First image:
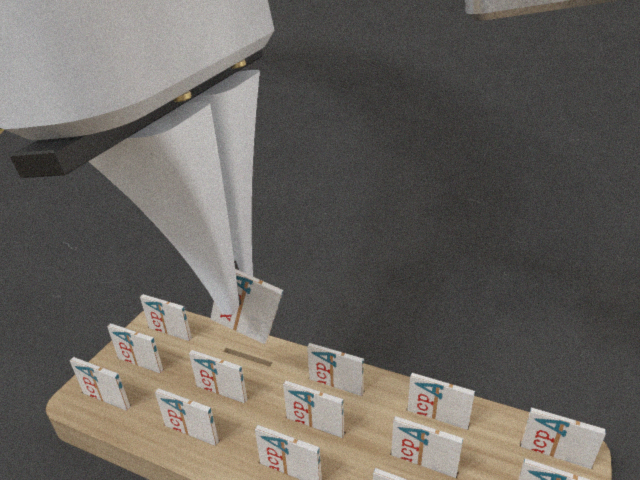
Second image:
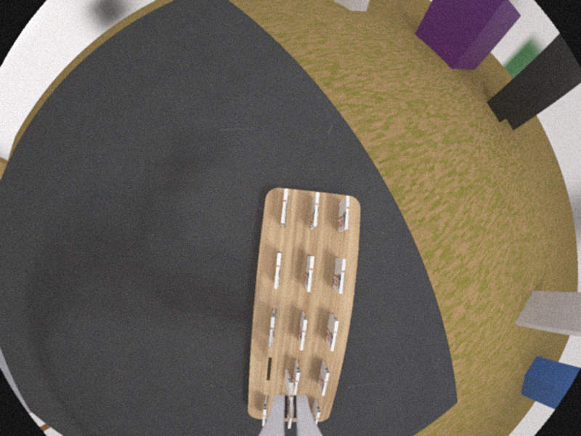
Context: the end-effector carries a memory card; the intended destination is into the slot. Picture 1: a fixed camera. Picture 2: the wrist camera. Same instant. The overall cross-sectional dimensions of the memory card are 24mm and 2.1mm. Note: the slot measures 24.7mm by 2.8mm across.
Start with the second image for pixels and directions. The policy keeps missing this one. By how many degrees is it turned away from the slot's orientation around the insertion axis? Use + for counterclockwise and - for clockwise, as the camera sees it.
6°
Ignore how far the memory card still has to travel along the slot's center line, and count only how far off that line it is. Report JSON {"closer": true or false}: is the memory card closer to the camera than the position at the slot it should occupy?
{"closer": true}
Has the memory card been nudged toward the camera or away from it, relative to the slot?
Toward it
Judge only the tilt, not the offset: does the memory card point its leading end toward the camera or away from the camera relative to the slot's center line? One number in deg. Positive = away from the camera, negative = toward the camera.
20
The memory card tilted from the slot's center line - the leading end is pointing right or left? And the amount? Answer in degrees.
Left, 3 deg
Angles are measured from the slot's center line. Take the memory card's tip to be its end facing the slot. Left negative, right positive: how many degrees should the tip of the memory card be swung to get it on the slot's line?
3°
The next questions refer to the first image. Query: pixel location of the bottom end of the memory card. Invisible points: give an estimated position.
(238, 330)
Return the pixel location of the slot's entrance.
(247, 356)
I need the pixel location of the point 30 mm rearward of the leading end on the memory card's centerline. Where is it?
(251, 282)
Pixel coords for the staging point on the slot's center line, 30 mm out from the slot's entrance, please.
(239, 306)
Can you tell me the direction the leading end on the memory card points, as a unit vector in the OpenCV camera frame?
[-0.25, 0.69, 0.67]
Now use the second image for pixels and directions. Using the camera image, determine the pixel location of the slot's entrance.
(269, 369)
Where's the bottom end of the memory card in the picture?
(286, 384)
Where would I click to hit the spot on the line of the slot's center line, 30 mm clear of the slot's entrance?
(265, 390)
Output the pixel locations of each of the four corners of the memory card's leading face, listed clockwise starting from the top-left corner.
(284, 369), (287, 369), (288, 399), (285, 399)
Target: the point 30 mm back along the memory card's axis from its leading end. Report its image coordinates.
(291, 399)
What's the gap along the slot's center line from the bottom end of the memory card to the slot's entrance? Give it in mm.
31.1 mm
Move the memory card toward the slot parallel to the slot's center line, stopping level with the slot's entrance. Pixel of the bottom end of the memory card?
(286, 363)
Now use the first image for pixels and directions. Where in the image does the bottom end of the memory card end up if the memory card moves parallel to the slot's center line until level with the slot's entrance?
(247, 383)
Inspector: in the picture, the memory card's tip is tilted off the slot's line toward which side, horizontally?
Left
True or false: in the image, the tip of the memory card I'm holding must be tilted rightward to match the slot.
True
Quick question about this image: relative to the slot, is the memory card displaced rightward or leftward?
It's displaced leftward.
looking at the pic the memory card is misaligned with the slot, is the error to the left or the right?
to the left
